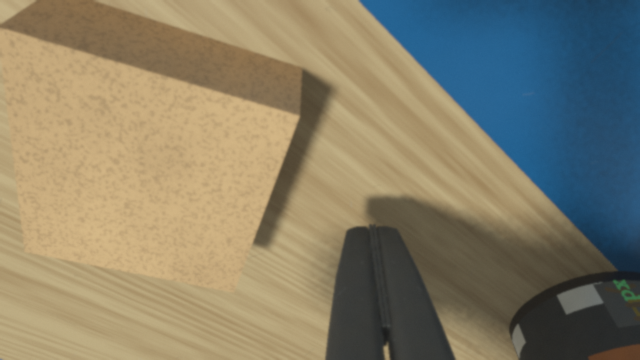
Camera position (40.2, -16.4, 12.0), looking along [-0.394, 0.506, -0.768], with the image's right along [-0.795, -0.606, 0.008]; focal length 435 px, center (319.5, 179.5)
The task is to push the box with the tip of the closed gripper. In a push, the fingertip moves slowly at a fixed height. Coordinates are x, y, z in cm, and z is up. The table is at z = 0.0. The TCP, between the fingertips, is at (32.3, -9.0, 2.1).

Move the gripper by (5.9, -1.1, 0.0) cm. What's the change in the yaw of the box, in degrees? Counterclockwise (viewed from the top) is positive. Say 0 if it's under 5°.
26

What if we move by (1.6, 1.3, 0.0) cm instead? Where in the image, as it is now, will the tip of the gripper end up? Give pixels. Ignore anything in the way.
(308, 235)

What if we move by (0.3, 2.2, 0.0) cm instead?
(323, 266)

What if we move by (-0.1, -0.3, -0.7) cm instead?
(377, 216)

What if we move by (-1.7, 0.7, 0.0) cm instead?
(393, 266)

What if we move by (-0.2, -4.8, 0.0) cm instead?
(491, 143)

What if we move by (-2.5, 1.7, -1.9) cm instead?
(384, 249)
